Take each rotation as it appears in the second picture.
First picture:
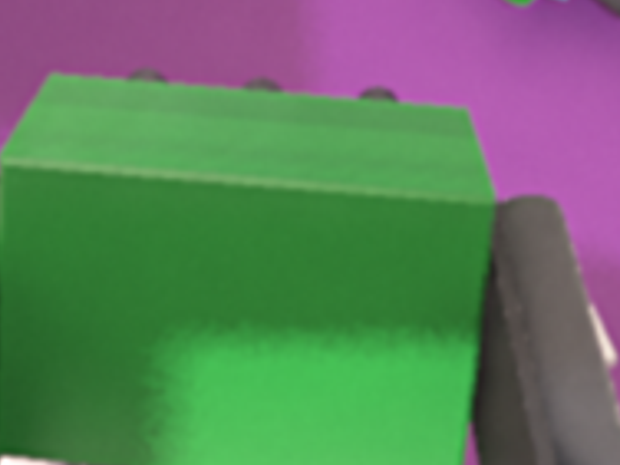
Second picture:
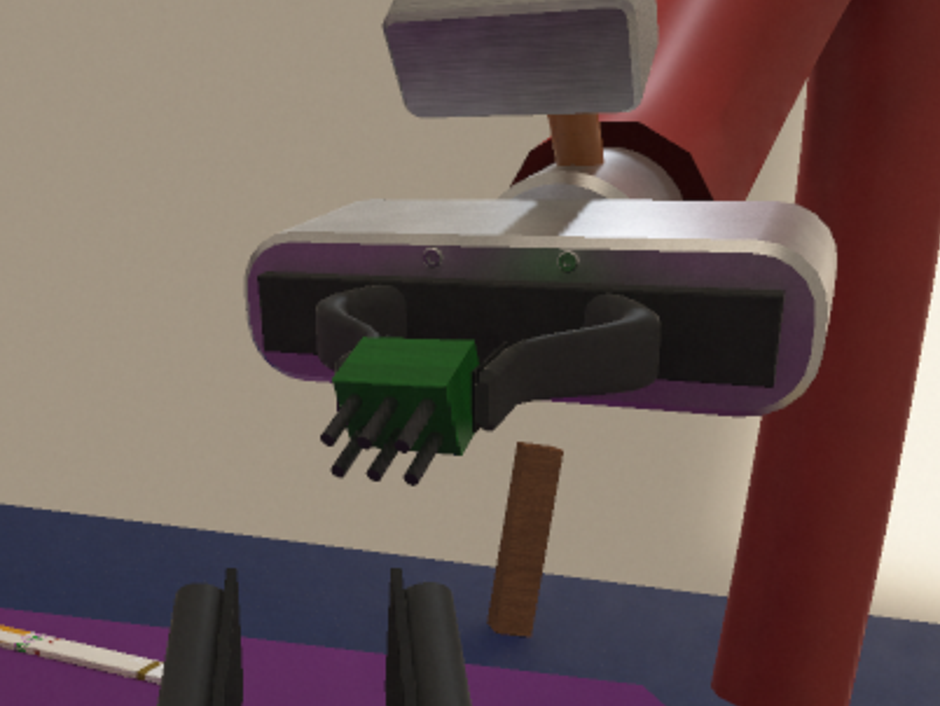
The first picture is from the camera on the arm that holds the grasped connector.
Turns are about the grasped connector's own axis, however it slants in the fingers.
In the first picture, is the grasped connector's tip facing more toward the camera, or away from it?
Away

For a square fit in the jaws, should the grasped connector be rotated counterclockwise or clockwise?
Clockwise

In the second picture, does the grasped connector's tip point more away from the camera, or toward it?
Toward

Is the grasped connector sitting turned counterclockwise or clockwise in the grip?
Counterclockwise
